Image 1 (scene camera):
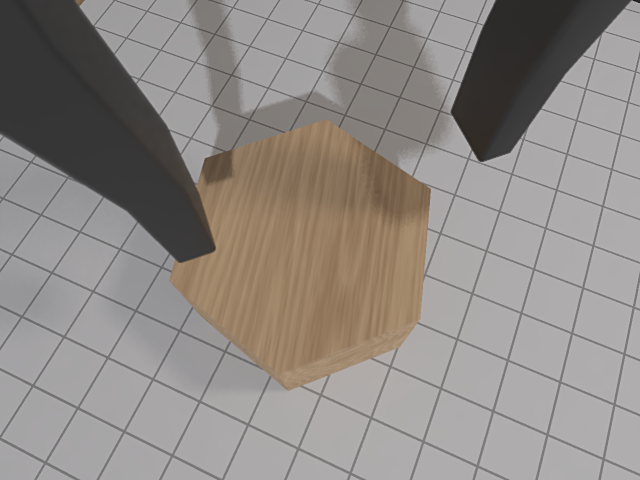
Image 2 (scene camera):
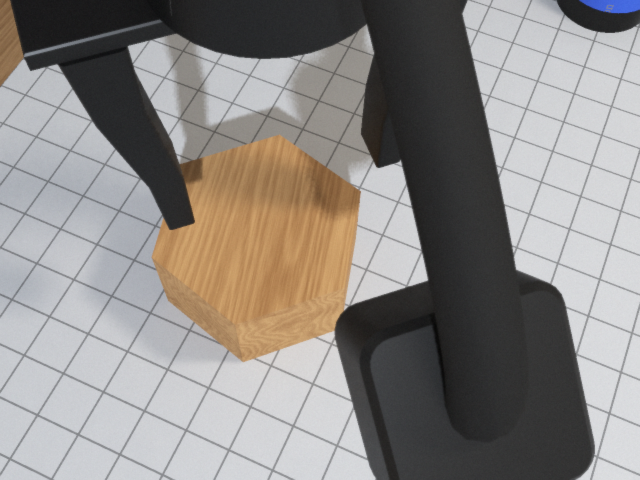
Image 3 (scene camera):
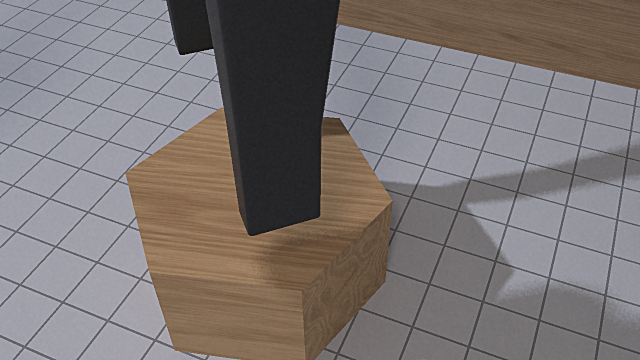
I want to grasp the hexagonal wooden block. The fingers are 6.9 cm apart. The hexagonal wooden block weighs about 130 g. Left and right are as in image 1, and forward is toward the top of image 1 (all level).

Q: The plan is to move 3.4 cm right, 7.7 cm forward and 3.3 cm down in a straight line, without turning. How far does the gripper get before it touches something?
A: All the way
